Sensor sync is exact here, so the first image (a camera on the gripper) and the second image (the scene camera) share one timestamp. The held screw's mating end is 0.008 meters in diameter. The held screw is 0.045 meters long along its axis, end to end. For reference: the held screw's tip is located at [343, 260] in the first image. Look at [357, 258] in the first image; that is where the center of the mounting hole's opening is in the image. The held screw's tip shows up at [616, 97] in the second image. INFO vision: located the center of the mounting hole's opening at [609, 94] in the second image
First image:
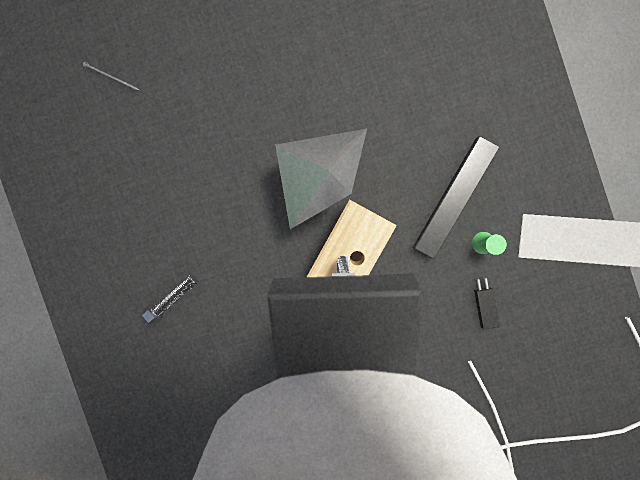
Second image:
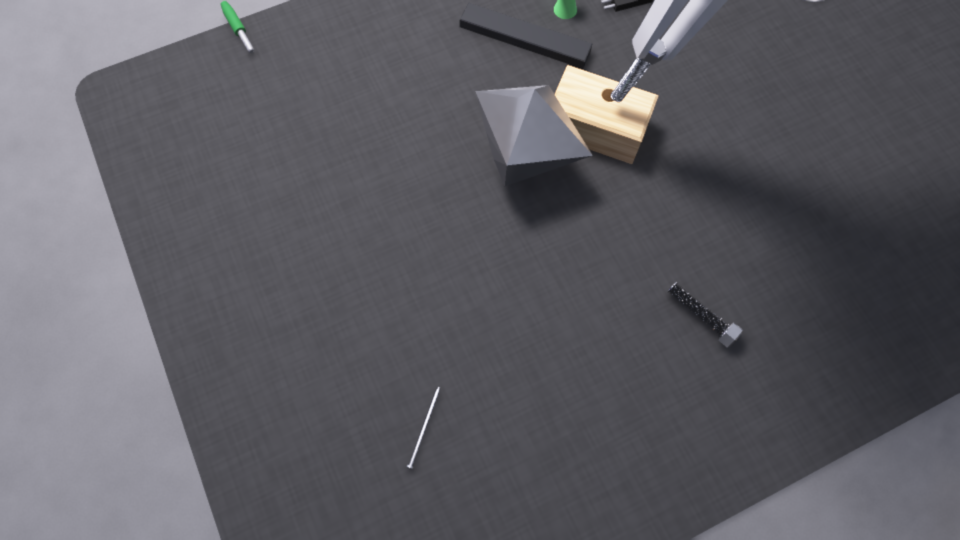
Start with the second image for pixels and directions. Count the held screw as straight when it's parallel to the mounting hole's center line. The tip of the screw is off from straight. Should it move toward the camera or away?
away

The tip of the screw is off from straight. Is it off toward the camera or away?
toward

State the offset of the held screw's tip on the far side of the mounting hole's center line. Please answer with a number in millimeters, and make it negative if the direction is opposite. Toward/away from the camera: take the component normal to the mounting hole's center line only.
-7.9

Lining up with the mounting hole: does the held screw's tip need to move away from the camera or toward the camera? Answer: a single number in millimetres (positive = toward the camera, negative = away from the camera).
-7.9

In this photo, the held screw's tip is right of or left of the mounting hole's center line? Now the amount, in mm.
right, 4.4 mm

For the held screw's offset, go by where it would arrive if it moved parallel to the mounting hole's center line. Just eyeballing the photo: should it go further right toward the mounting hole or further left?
It should go further left.
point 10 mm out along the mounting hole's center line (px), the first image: [357, 259]
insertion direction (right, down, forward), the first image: [0.06, -0.04, 1.00]
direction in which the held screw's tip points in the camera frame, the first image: [0.05, -0.32, 0.94]
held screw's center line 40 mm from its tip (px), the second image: [650, 51]
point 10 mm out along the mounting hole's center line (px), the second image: [612, 84]
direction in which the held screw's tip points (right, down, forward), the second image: [-0.28, 0.39, 0.88]
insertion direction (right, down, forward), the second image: [0.00, 0.36, 0.93]
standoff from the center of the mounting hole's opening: 10.7 mm
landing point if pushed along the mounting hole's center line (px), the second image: [613, 107]
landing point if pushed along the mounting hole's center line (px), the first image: [343, 259]
